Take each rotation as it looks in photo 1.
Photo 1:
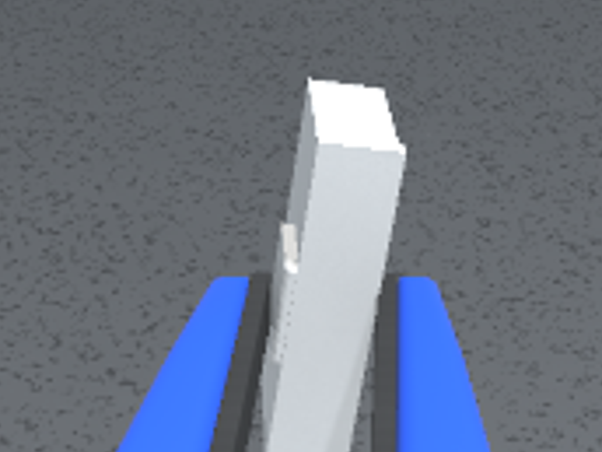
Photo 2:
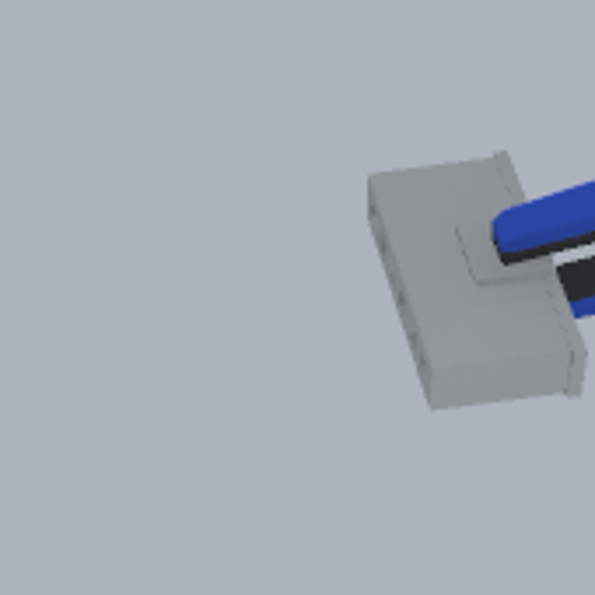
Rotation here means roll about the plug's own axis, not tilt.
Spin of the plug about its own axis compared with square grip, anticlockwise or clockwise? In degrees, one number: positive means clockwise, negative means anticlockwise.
10
